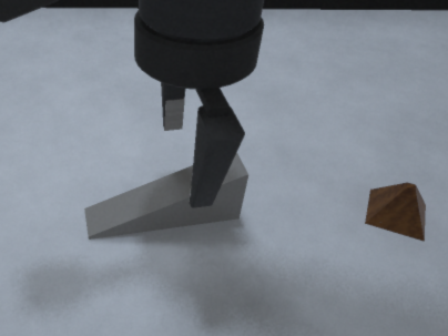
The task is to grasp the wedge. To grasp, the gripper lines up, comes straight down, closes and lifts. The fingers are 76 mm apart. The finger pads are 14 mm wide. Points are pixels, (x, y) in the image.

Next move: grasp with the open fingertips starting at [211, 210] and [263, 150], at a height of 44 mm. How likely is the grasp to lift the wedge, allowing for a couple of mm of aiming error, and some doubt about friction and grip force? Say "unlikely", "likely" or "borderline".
unlikely
